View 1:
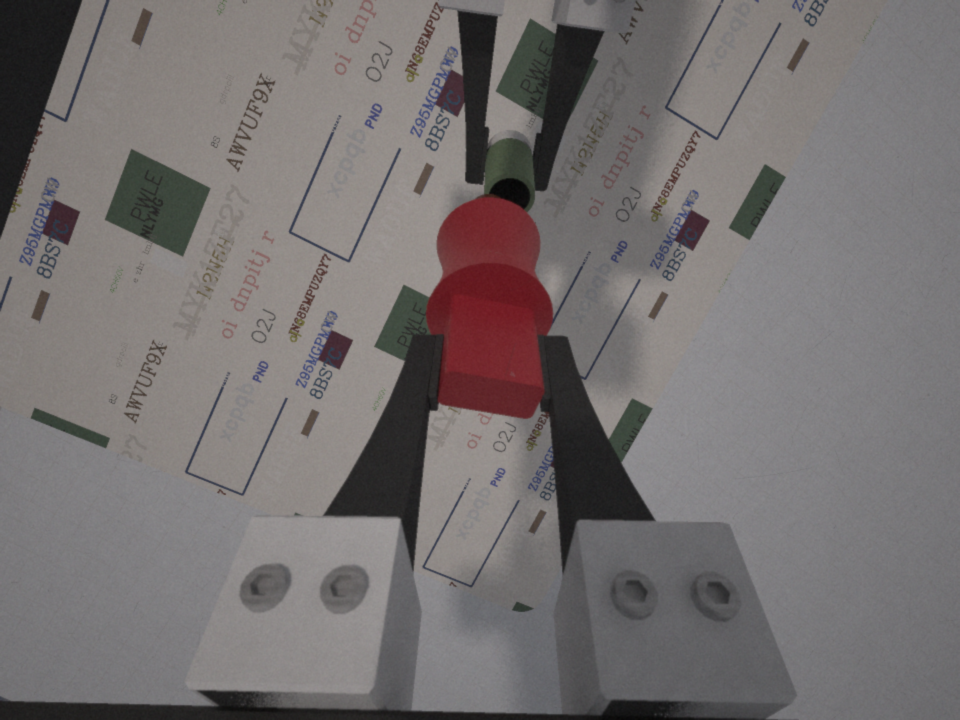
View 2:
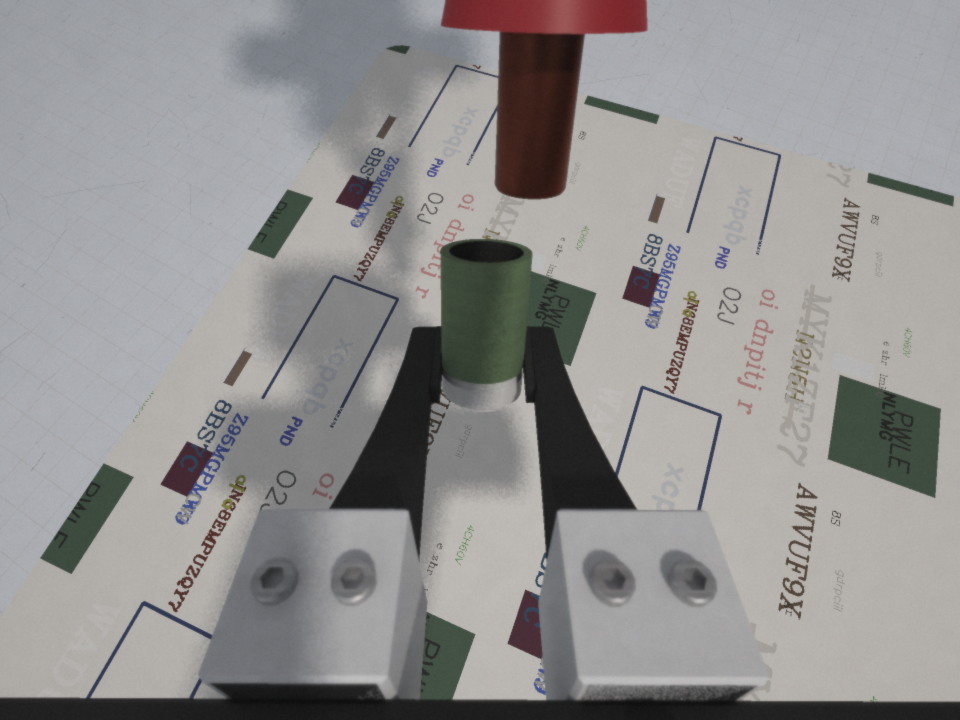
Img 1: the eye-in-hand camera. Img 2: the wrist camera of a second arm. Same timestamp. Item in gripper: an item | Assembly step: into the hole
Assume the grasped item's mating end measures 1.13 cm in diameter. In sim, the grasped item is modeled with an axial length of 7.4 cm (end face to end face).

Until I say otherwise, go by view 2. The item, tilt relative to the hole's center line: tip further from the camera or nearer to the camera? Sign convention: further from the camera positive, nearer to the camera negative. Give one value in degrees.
+8

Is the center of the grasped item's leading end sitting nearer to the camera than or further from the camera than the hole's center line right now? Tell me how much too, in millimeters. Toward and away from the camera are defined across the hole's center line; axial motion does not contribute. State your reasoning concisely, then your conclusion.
View 2: tip at [529, 187], hole at [486, 251]
View 1: tip at [487, 211], hole at [509, 197]
Let g be the gap along the axis, d the offset away from view 2's camera, and s the offset to the right in view 2
s ≈ 6.6 mm
In view 2 it looks 10.0 mm out along the axis: 0.96 g + 0.28 d - 0.01 s = 10.0
In view 1 it looks 3.8 mm out along the axis: 0.52 g + 0.83 d - 0.19 s = 3.8
Solving: g = 10.7 mm, d = -0.6 mm
So: 0.6 mm nearer

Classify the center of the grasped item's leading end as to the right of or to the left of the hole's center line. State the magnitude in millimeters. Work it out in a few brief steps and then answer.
Tip at [529, 187], hole at [486, 251]
Gap along the axis ≈ 10.7 mm
Pushed straight in, it lands at [524, 253]
Its miss has a component of 38.6 px to the right
Scale that way ≈ 5.84 px/mm
Offset = 38.6 / 5.84 = 6.6 mm
So: 6.6 mm right

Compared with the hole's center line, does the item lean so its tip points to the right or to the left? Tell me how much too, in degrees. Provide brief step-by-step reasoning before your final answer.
Tip at [529, 187]
20 mm back along its center line: [541, 36]
If it were straight, that would be at [541, 36]
The difference has a component of 0.4 px to the left
At about 7.36 px/mm, that's 0.4 / 7.36 = 0.1 mm
Its rear end leans asin(0.1 / 20) = 0° that way
So: 0°
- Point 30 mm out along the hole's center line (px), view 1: [510, 259]
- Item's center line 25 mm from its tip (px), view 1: [488, 255]
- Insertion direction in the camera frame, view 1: [0.03, -0.77, 0.64]
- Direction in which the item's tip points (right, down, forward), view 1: [0.01, -0.67, 0.74]
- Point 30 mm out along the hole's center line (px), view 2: [493, 42]
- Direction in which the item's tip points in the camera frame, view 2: [-0.02, 0.79, 0.61]
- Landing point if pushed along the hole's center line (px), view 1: [488, 191]

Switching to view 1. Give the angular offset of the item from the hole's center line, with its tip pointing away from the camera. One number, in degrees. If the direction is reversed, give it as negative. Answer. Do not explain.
+8

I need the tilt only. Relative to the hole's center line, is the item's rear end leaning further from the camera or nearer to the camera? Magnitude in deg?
8° nearer
